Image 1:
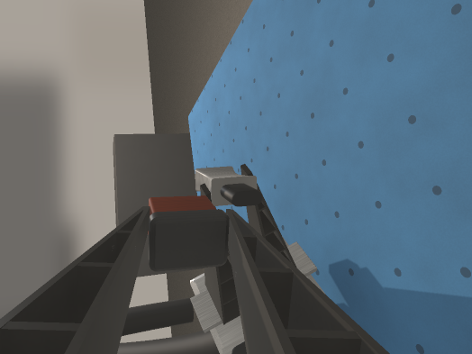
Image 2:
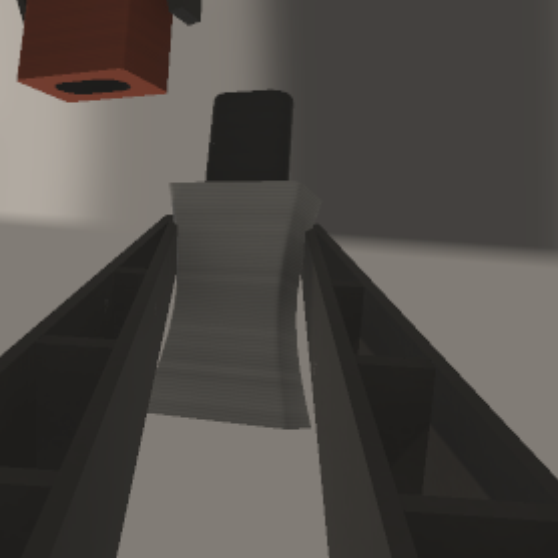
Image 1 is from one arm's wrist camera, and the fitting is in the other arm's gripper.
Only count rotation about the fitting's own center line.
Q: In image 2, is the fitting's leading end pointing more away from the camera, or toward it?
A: Away
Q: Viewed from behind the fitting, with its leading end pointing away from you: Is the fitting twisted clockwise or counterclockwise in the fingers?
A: Counterclockwise
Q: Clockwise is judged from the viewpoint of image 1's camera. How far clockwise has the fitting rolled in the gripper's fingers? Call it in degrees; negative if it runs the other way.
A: +22
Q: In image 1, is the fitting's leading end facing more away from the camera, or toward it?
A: Toward
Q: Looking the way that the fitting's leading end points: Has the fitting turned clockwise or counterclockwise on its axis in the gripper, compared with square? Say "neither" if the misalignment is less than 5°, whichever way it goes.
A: Counterclockwise
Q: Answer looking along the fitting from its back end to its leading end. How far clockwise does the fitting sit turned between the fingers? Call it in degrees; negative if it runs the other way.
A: -22
